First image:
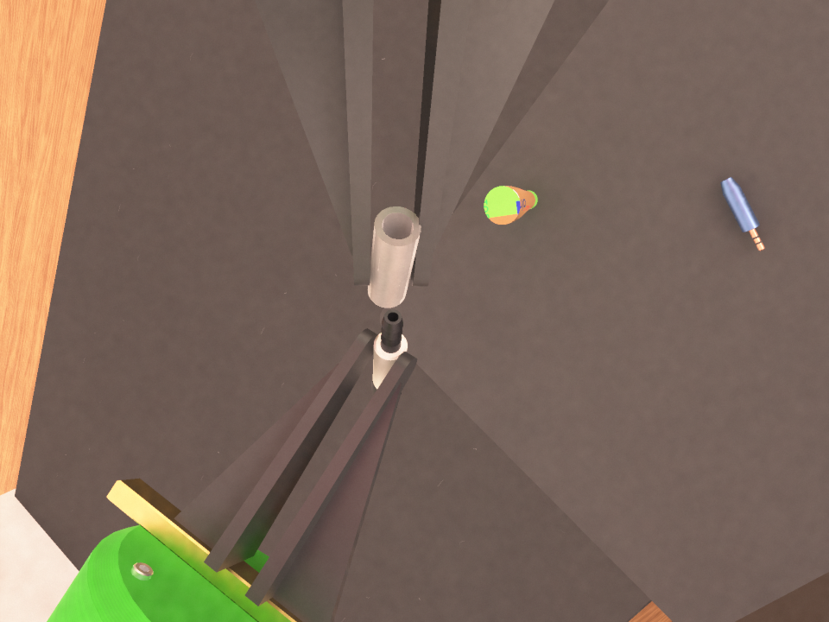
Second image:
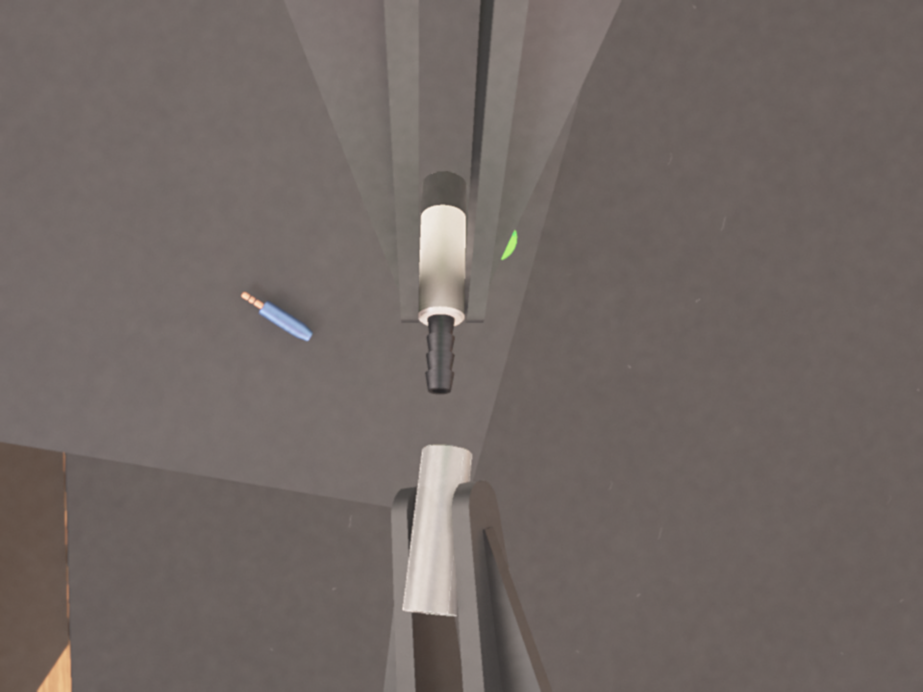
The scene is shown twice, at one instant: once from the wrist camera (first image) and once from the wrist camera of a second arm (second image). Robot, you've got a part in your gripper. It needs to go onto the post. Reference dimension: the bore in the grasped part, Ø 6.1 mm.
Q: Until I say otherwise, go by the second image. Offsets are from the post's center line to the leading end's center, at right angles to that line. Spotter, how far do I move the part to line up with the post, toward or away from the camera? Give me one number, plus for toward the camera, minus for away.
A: -0.9 mm
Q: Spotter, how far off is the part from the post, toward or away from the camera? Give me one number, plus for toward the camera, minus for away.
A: +0.9 mm
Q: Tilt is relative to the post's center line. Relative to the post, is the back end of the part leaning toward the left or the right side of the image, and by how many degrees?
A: Toward the left side, 5.0 degrees
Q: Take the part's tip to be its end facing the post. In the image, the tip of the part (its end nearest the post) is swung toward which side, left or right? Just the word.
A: right
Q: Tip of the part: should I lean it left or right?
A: Left.
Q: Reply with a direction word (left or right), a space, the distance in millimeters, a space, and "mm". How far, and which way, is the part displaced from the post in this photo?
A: right 1.7 mm
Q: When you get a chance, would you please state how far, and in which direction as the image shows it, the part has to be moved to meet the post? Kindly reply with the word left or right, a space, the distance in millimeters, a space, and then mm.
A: left 1.7 mm
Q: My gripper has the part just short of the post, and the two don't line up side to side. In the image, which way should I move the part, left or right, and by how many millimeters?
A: Left, 1.7 mm
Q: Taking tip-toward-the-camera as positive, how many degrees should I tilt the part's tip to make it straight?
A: 3.0 degrees
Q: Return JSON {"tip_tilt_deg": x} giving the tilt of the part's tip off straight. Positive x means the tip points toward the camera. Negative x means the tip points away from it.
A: {"tip_tilt_deg": -3.0}
